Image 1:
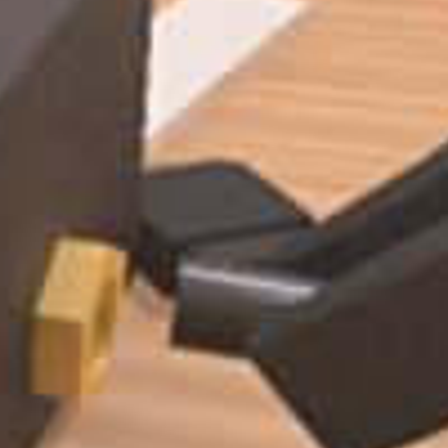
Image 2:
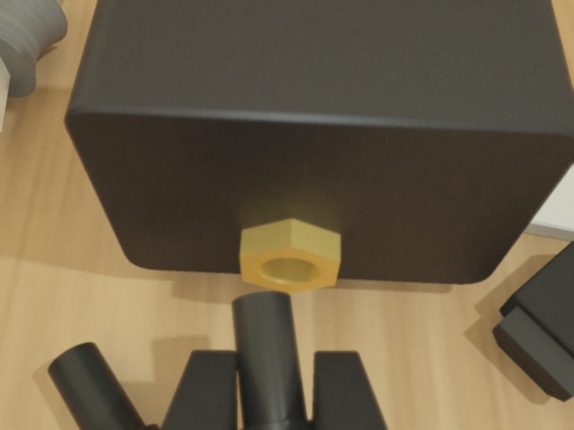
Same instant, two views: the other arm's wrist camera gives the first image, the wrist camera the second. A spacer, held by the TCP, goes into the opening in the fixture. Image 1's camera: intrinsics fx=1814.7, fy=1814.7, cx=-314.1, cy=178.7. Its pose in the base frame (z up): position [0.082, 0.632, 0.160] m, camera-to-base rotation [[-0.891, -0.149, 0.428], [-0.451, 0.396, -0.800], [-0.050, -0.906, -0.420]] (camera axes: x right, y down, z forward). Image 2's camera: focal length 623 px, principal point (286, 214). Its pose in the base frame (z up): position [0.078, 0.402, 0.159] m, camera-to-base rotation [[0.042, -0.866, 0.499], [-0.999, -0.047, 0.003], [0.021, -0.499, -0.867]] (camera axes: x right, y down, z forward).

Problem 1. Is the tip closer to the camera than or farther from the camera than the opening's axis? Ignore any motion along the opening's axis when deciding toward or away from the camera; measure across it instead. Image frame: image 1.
closer
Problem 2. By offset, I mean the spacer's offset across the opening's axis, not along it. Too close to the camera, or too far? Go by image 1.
Too close.
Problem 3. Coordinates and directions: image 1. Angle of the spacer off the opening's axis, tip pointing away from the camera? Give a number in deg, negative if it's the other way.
-11
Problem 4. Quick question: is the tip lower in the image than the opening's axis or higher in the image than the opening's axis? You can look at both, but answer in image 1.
higher
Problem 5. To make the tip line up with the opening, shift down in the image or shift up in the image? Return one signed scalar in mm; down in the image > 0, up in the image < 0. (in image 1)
5.0
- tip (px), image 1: (175, 302)
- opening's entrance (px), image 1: (103, 325)
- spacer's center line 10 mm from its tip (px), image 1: (249, 315)
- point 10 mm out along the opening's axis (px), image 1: (172, 338)
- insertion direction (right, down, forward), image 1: [-0.89, -0.15, 0.43]
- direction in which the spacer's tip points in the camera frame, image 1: [-0.96, -0.16, 0.25]
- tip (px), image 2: (261, 300)
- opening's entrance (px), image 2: (289, 271)
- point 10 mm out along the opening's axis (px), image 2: (287, 312)
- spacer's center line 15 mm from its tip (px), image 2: (269, 372)
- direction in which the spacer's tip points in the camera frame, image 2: [-0.13, -0.90, 0.42]
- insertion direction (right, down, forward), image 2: [0.04, -0.87, 0.50]
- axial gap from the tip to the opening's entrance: 11.2 mm
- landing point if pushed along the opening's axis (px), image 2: (264, 253)
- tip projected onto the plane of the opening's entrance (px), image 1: (95, 288)
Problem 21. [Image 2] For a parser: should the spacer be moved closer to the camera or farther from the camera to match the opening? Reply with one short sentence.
It should be moved farther from the camera.
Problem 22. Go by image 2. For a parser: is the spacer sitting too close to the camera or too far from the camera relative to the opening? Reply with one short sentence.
It is too close to the camera.
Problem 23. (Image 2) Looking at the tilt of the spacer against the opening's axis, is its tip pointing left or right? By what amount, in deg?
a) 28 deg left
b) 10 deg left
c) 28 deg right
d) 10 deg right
b
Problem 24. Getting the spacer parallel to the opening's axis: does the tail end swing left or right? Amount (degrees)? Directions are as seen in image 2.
10 deg left
